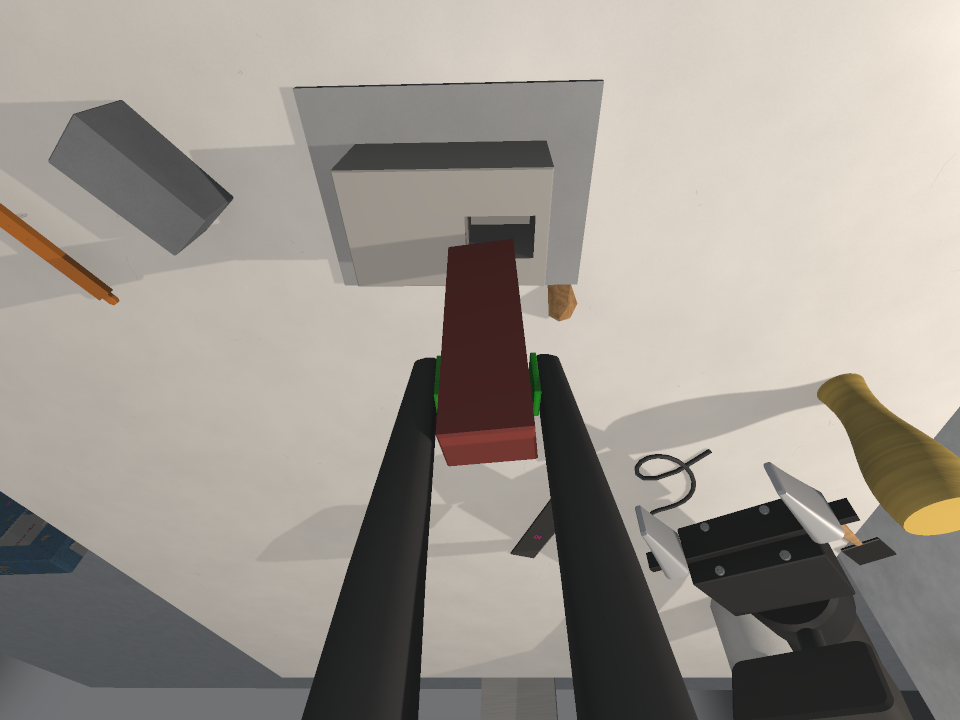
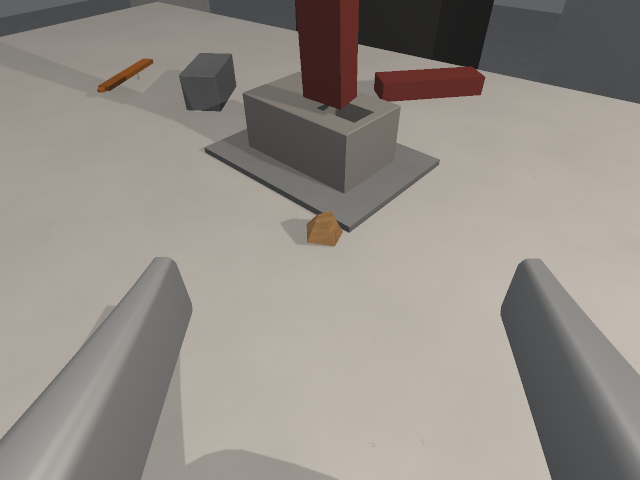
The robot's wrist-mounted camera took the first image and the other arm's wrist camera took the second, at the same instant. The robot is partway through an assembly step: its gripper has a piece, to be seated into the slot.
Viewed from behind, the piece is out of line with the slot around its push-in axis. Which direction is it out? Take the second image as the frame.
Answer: Counterclockwise

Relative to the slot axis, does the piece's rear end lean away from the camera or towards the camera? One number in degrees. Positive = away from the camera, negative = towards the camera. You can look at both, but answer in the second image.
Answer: -7

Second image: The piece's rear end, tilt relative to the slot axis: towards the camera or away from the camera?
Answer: towards

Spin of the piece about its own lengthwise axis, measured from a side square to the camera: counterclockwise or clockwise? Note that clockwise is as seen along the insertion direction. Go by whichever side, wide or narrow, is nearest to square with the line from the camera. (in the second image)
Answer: clockwise

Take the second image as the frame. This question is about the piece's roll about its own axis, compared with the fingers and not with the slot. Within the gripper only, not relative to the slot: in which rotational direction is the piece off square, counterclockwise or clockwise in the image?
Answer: Counterclockwise

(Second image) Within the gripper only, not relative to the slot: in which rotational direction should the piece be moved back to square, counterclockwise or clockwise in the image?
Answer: Clockwise

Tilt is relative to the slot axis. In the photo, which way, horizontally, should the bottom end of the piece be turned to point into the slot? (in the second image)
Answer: Left
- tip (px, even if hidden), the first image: (483, 258)
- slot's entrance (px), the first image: (499, 237)
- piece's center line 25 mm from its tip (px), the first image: (484, 300)
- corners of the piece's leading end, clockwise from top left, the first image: (450, 247), (511, 239), (514, 269), (457, 276)
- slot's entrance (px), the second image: (345, 110)
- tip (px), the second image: (329, 98)
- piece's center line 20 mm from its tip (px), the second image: (328, 60)
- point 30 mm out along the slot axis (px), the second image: (347, 51)
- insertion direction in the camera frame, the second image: [0.00, 0.75, 0.66]
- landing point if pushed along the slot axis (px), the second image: (329, 109)
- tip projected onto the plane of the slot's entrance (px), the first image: (483, 250)

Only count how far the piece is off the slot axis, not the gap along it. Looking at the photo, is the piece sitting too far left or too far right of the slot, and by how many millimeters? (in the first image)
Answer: Too far left, 6 mm

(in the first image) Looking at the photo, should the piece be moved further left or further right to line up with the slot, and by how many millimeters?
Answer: Further right, 6 mm
